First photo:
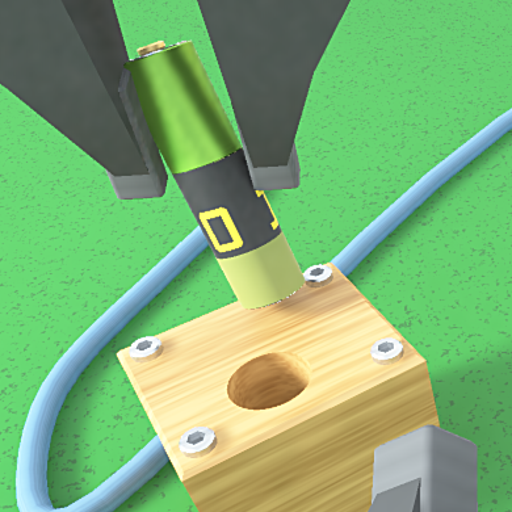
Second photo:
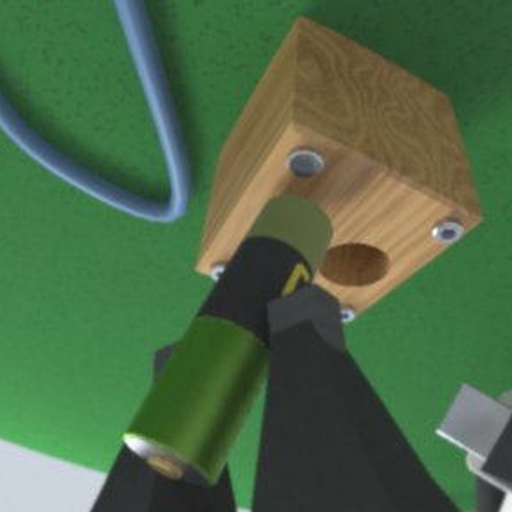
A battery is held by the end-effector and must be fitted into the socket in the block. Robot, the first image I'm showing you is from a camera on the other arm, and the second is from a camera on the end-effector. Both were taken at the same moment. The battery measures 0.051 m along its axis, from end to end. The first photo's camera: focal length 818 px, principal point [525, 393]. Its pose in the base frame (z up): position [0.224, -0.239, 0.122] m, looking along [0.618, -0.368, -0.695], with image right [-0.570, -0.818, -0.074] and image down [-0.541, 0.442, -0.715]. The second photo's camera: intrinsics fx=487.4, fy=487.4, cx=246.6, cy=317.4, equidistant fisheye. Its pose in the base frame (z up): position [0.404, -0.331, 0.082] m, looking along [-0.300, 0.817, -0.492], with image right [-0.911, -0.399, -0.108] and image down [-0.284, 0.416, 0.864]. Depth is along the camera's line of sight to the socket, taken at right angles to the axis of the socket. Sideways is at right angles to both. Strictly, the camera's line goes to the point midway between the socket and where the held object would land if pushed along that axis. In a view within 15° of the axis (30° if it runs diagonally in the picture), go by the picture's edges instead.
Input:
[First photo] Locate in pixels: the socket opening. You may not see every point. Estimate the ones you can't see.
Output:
[269, 379]
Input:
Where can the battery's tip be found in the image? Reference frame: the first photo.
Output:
[274, 293]
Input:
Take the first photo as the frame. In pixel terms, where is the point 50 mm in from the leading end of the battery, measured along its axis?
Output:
[153, 52]
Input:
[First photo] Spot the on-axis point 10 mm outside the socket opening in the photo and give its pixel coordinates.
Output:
[254, 341]
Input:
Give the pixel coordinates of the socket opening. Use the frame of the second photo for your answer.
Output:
[354, 266]
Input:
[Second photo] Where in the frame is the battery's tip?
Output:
[297, 223]
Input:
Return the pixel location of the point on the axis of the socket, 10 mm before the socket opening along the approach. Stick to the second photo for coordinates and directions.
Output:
[354, 304]
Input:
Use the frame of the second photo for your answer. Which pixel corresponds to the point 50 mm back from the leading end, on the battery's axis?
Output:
[167, 463]
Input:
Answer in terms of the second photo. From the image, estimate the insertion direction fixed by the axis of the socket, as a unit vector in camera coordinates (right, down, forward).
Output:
[0.11, -0.86, 0.49]
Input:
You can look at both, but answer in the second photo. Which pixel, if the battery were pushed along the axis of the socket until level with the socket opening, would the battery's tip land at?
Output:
[298, 206]
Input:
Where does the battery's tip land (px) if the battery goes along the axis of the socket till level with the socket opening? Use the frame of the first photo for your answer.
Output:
[280, 310]
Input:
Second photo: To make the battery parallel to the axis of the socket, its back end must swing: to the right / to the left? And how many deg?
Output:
Right, 17 deg
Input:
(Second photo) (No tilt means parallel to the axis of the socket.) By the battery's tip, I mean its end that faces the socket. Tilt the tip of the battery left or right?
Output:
Left
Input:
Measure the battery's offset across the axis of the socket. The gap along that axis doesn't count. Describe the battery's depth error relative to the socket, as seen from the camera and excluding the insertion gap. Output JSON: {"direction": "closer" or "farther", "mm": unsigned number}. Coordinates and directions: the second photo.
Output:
{"direction": "closer", "mm": 19.2}
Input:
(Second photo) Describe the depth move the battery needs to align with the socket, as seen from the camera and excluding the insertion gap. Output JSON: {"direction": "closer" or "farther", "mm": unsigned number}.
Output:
{"direction": "farther", "mm": 19.2}
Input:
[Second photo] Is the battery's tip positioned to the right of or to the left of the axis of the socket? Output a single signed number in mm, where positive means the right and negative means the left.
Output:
-11.6
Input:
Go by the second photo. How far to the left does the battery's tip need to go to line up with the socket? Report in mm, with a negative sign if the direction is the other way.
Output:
-11.6
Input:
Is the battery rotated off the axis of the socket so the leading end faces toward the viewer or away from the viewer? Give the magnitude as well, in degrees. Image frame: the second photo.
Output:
Away, 7 deg
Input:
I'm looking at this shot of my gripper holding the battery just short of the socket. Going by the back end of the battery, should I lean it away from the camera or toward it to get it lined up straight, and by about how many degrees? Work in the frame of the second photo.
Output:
Away from the camera, 7°
